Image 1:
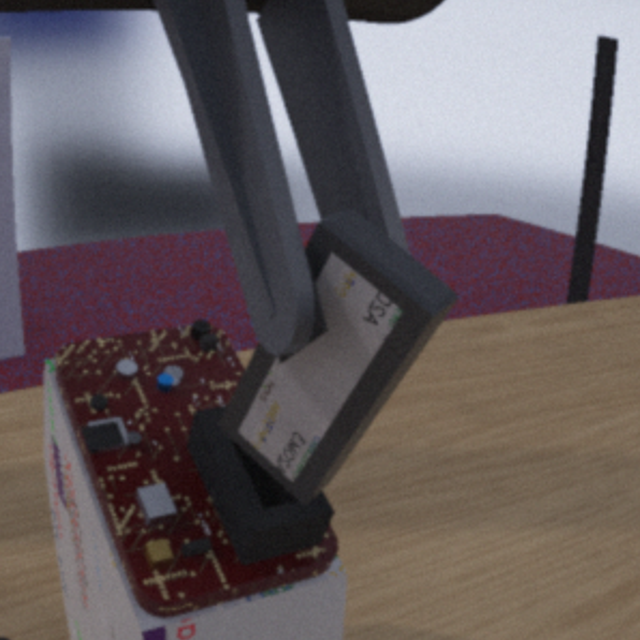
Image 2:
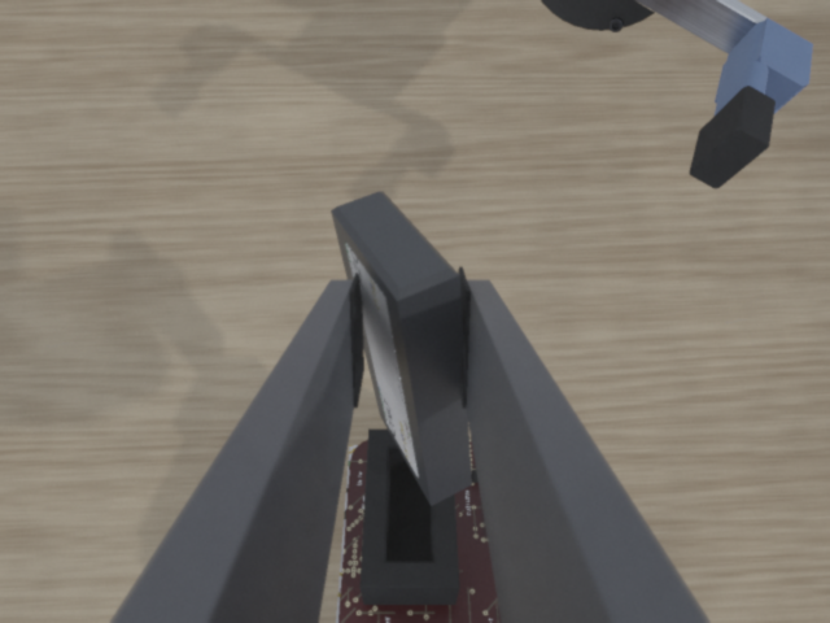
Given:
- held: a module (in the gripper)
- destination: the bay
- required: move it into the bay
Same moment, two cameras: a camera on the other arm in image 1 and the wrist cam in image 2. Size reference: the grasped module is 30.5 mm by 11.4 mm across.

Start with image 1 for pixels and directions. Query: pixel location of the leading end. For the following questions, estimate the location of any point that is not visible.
(272, 457)
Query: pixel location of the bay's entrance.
(263, 459)
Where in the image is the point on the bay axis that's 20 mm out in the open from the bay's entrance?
(278, 411)
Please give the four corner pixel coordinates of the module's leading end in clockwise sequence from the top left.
(222, 429), (244, 414), (322, 485), (301, 502)
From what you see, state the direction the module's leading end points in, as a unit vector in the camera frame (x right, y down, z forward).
[-0.39, 0.59, 0.71]
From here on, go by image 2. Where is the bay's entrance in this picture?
(409, 500)
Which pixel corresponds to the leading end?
(423, 450)
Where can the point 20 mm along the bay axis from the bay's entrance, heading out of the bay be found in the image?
(409, 467)
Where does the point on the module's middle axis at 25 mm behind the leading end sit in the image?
(414, 392)
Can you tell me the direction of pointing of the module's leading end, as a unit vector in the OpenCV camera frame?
[0.10, 0.72, 0.69]
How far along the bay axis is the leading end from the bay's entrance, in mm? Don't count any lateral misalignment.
12.0 mm
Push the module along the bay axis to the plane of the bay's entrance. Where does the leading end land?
(422, 470)
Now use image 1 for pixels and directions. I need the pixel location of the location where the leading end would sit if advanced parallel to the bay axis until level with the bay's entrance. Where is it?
(263, 485)
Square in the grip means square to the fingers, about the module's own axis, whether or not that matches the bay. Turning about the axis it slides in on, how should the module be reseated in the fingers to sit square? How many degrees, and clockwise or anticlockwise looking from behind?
26 degrees clockwise
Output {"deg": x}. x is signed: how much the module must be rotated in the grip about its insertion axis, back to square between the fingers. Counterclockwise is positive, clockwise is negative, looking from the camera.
{"deg": -26}
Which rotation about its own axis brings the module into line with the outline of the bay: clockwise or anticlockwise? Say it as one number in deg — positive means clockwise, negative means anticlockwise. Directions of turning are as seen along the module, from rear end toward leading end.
27
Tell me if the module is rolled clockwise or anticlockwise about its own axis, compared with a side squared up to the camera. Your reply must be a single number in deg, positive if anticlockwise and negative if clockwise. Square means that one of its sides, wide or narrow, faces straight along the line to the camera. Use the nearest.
-16
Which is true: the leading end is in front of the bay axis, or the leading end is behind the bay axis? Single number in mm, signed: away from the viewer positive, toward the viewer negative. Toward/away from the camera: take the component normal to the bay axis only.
-8.9
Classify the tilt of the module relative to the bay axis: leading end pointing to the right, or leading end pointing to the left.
left
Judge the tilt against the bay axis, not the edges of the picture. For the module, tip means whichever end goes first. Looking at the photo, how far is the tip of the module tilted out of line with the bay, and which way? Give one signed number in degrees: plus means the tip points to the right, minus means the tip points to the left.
-8°
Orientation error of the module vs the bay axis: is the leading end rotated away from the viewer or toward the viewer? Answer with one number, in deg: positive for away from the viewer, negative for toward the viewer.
0
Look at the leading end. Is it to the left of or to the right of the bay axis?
right
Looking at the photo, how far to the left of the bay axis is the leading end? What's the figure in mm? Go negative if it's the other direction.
-2.3
